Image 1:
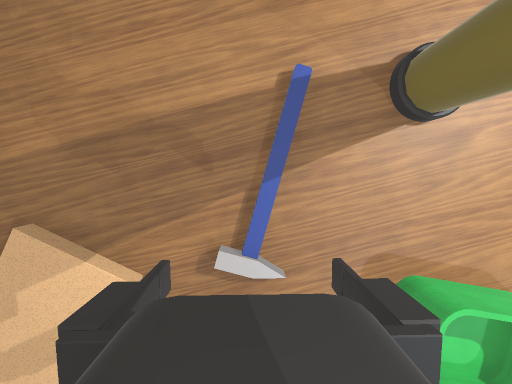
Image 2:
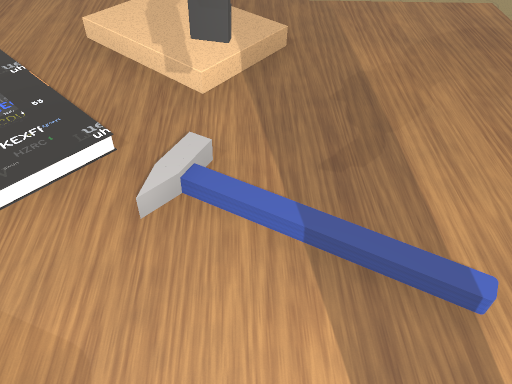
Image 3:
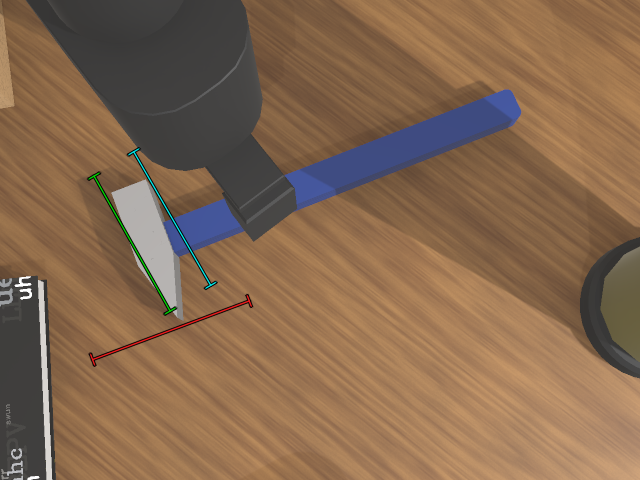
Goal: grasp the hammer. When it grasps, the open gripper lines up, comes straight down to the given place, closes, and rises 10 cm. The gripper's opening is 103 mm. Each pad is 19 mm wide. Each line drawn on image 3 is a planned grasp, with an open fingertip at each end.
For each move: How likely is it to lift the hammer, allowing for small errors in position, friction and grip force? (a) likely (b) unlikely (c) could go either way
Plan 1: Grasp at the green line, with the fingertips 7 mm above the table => b
